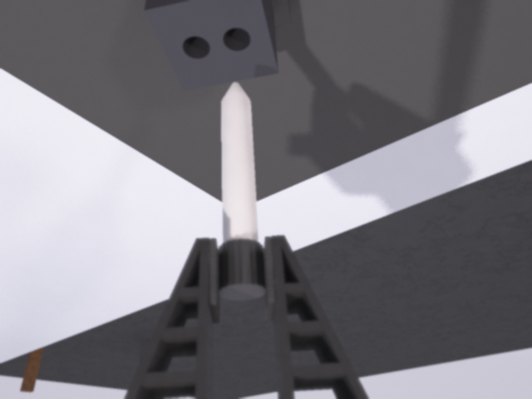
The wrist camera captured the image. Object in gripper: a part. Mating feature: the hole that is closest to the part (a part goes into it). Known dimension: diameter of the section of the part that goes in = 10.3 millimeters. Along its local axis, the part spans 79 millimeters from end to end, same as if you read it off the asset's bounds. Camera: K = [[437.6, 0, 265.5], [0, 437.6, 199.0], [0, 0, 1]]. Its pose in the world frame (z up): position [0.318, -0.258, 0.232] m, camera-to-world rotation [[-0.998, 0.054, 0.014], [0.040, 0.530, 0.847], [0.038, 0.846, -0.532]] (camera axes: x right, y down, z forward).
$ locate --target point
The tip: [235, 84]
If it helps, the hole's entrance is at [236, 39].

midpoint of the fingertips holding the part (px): [241, 249]
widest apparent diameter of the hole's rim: 28 px
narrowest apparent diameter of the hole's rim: 23 px
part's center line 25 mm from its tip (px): [237, 138]
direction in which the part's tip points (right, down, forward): [-0.06, -0.85, 0.53]
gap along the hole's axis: 24.8 mm
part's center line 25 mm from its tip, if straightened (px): [235, 138]
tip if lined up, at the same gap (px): [237, 84]
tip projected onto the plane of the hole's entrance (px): [235, 40]

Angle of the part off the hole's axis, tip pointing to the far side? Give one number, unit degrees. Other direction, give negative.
0.0

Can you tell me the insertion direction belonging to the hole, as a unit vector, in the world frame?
[0.00, 0.00, -1.00]

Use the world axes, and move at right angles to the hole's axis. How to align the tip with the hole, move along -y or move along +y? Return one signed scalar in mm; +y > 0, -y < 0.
-0.3

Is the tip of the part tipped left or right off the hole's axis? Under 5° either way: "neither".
neither

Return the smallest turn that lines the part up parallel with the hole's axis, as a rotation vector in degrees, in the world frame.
[0, 1, 0]

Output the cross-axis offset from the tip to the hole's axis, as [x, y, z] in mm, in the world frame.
[-0.6, -0.3, 0.0]

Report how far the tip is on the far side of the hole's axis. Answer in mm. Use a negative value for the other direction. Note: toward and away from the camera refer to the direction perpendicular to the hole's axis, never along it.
+0.4
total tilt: 1.3°
